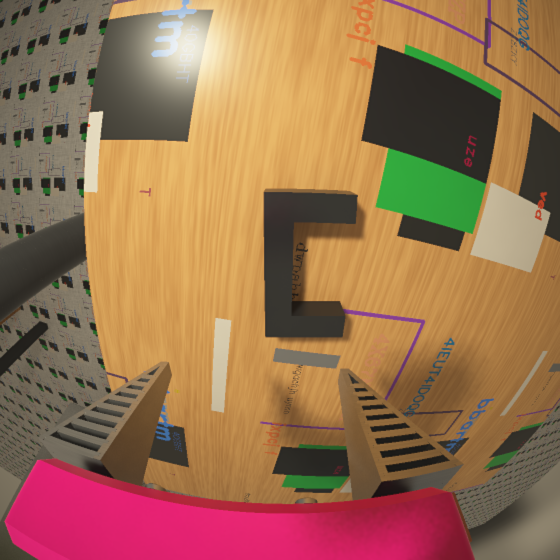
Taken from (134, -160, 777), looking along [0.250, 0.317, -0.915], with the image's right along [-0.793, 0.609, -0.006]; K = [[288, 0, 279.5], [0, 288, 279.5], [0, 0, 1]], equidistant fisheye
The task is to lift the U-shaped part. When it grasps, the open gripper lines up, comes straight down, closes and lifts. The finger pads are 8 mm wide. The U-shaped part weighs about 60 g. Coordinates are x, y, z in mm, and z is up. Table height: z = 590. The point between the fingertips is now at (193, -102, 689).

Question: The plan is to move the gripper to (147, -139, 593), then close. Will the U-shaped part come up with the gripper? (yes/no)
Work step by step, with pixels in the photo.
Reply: Open fingertips: (229, 197) and (340, 200)
Their height above the table: 3 mm
Way in: a finger hits the U-shaped part at (346, 210).
Answer: no

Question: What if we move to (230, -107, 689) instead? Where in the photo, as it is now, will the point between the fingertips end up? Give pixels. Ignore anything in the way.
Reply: (186, 398)

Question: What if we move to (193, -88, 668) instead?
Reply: (274, 362)

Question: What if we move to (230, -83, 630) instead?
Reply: (236, 355)

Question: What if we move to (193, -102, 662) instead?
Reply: (257, 338)

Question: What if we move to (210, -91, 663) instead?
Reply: (246, 367)

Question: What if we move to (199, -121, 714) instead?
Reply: (197, 397)

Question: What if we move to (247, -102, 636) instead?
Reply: (197, 353)

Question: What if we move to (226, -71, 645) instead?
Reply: (251, 379)
